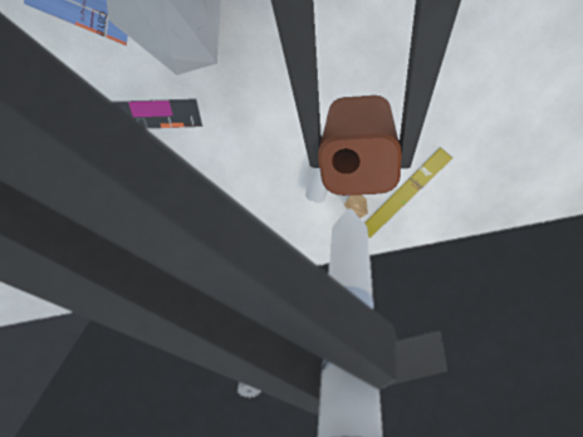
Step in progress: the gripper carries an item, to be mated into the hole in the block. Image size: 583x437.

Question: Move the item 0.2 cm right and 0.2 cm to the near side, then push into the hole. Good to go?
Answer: No. That move goes the wrong way. Move the item 0.2 cm left and 0.2 cm to the near side. Then push it straight in.
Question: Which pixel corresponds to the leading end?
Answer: (349, 212)
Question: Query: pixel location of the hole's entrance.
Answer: (345, 161)
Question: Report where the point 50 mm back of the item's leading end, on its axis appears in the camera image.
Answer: (349, 384)
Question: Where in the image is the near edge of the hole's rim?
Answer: (346, 148)
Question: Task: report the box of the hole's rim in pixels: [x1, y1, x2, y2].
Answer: [331, 148, 360, 174]
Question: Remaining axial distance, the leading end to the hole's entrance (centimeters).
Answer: 3.0 cm
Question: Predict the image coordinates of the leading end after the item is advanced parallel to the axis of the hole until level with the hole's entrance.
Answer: (351, 165)
